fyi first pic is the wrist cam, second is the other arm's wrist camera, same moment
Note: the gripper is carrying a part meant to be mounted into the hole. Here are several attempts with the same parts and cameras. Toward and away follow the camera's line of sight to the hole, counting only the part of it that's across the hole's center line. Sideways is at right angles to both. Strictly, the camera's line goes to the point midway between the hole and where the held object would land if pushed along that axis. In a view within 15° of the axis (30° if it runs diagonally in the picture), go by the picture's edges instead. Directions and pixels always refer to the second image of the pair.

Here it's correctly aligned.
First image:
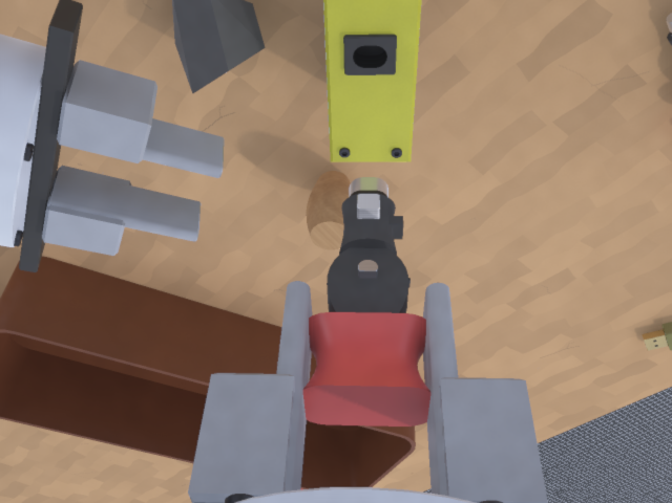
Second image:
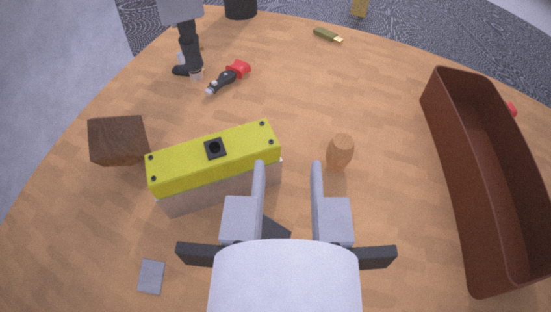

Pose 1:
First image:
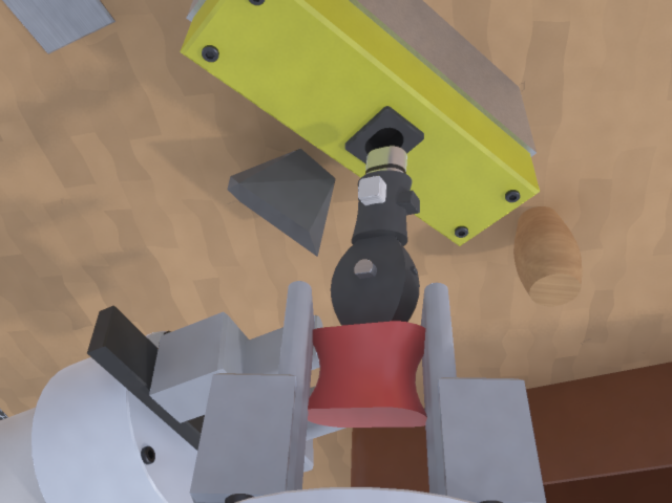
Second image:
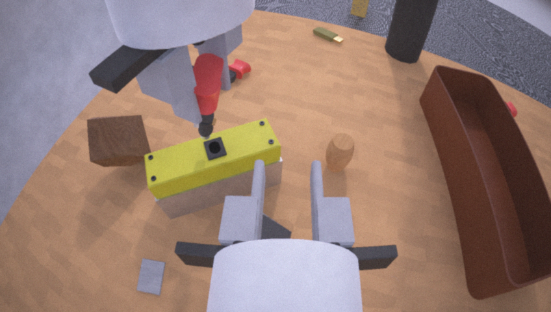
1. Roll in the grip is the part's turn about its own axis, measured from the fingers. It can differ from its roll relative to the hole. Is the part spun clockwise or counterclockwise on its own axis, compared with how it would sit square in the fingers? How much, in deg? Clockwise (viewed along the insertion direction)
counterclockwise, 26°

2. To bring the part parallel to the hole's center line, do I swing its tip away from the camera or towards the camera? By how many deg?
towards, 15°

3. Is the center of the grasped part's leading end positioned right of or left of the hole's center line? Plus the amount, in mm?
left, 3.4 mm

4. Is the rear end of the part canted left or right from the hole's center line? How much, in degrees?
right, 8°

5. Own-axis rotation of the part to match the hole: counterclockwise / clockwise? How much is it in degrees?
counterclockwise, 23°

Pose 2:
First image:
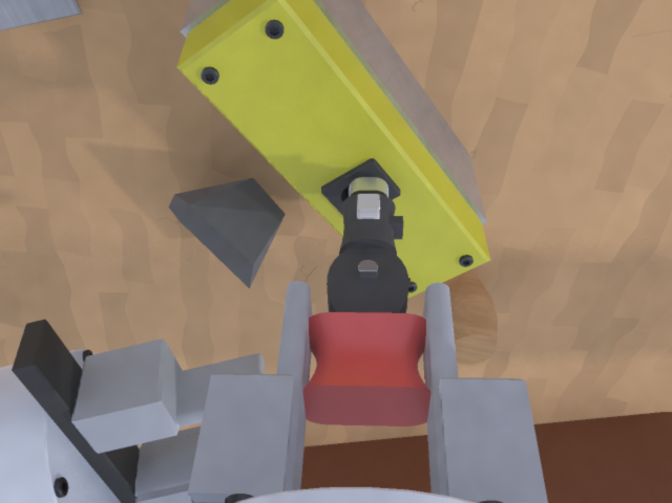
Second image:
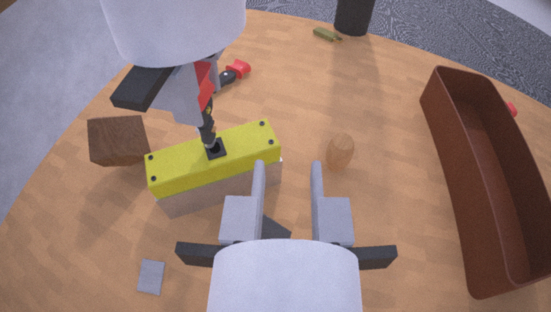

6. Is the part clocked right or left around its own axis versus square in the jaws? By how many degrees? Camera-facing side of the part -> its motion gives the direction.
0°

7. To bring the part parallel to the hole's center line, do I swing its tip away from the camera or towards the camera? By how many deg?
towards, 4°

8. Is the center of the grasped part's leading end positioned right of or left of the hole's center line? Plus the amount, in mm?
left, 2.1 mm

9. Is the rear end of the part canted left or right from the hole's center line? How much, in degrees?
0°

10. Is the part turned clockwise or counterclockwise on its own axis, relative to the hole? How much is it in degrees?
clockwise, 34°
